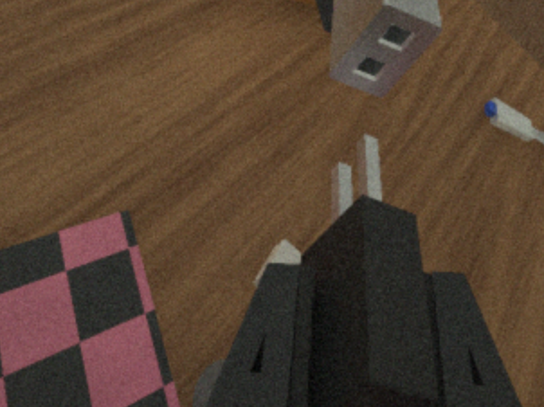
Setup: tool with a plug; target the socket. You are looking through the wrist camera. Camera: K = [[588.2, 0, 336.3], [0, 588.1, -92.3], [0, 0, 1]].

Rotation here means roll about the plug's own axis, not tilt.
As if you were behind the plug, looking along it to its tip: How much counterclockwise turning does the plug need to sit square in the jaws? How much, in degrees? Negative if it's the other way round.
29.4
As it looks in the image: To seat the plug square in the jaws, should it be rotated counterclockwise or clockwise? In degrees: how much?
29.4° counterclockwise
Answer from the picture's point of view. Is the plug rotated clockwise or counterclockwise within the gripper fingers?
clockwise
